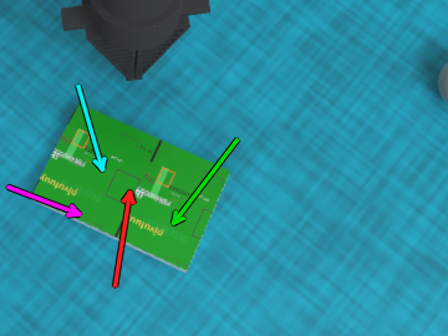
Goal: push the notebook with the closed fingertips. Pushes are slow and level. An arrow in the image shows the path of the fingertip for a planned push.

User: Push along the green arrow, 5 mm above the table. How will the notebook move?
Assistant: It slides, and turns clockwise by about 35° (seen from above).
